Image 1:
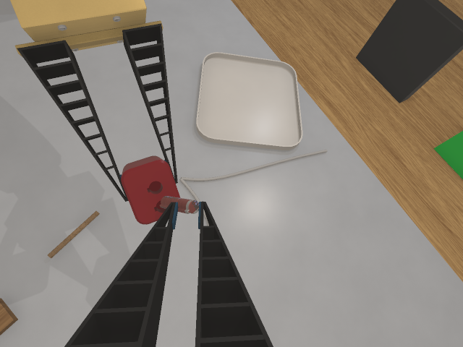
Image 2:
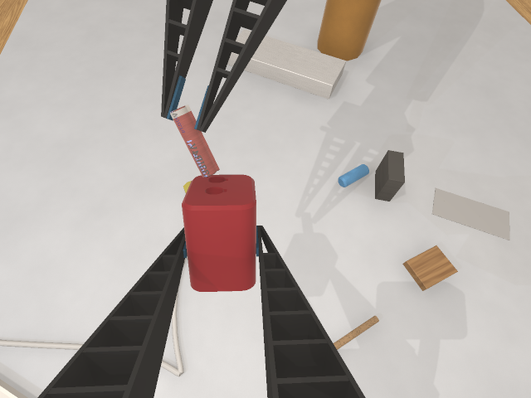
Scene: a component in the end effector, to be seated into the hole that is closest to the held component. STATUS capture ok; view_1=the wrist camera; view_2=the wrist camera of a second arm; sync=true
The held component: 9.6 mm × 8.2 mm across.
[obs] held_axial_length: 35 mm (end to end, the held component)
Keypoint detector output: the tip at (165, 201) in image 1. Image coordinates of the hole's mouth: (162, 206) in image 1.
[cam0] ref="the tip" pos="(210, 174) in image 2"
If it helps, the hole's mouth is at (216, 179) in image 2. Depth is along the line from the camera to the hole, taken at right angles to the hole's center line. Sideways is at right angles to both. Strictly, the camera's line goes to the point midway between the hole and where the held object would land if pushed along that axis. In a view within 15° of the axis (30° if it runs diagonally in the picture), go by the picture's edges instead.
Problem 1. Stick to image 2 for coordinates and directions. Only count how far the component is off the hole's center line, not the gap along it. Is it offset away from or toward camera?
Toward
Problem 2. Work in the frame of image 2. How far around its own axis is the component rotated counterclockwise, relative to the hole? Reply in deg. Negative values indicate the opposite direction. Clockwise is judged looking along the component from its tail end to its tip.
+12
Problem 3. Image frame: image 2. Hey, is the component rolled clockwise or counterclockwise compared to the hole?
Counterclockwise
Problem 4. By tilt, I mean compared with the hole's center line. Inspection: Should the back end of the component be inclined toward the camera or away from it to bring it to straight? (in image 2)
The back end should be inclined 4° toward the camera.
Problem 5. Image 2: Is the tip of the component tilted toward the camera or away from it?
toward
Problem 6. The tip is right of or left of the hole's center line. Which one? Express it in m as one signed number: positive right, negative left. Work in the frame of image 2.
-0.0033
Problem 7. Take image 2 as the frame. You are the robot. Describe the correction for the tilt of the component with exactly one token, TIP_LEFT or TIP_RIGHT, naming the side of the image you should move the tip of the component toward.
TIP_LEFT
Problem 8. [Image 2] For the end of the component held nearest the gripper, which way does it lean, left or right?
left
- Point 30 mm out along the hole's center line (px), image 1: (168, 218)
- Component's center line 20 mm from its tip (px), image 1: (181, 204)
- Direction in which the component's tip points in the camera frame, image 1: [-0.67, -0.01, 0.74]
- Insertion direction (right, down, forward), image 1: [-0.35, -0.13, 0.93]
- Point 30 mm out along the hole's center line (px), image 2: (213, 122)
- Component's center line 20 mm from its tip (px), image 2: (192, 138)
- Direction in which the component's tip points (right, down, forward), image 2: [0.37, 0.84, 0.39]
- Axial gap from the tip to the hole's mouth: 0.0046 m
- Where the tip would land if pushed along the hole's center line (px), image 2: (210, 182)
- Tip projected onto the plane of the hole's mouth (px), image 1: (164, 200)
